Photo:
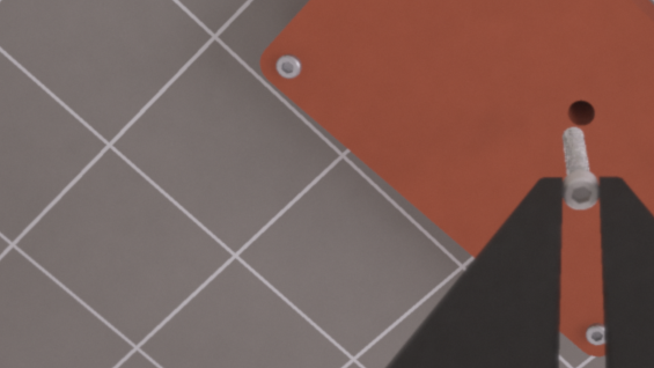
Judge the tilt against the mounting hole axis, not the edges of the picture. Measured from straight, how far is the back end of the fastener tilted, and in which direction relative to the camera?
5°, away from the camera
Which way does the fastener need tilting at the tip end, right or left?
Right
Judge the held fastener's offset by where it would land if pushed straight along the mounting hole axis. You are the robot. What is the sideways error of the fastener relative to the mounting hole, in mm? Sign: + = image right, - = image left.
-1 mm
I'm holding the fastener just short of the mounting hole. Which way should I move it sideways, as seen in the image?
Right.
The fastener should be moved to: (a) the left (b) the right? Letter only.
b
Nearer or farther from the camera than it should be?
farther
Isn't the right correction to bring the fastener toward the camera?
Yes
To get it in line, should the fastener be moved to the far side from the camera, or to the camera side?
To the camera side, 1 mm.
